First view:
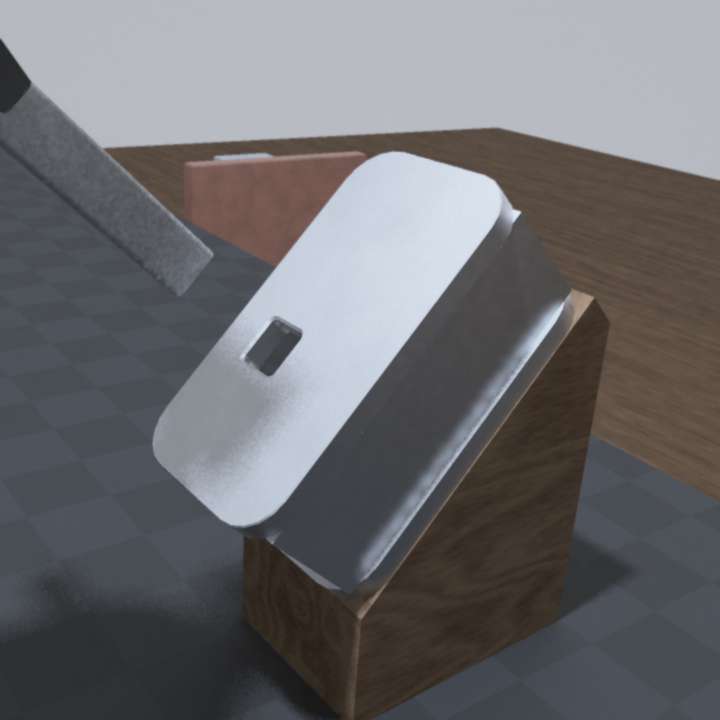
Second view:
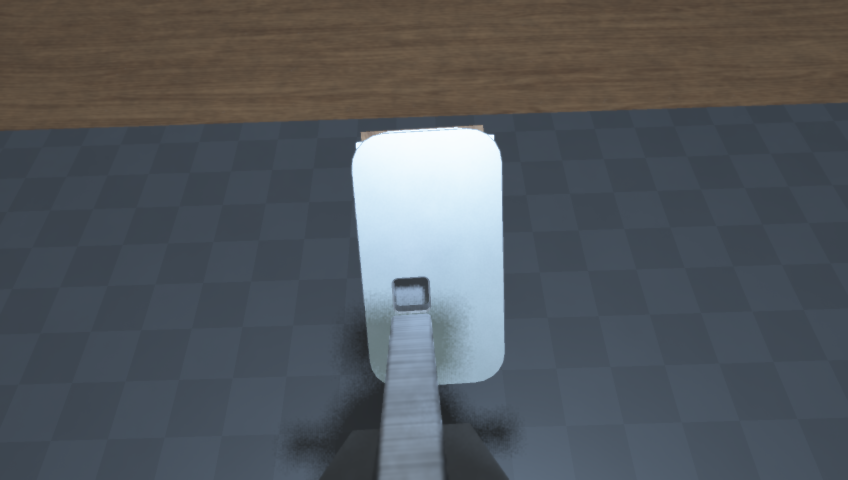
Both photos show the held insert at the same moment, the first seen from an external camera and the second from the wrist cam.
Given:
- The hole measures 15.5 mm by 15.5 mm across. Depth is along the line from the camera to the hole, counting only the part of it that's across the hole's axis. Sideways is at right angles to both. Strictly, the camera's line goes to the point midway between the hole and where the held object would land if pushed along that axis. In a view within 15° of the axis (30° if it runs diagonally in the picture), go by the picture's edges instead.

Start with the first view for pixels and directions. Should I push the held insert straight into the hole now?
Yes. It's lined up and straight, so push it straight in.

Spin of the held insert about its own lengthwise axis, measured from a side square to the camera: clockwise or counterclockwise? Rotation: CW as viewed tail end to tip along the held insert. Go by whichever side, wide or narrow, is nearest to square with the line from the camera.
counterclockwise
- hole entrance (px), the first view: (271, 346)
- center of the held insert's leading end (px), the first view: (183, 268)
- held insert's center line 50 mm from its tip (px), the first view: (37, 136)
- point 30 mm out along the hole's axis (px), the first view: (205, 286)
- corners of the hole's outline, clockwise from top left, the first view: (273, 316), (303, 333), (269, 377), (240, 358)
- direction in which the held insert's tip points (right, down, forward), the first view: [0.52, 0.51, 0.69]
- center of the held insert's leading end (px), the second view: (412, 333)
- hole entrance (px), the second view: (411, 295)
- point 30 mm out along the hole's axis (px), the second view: (411, 322)
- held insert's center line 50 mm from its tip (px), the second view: (412, 415)
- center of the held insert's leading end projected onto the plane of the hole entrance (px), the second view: (412, 295)
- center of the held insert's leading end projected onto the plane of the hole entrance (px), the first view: (271, 346)

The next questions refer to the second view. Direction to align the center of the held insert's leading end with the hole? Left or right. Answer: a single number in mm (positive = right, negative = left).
-0.3
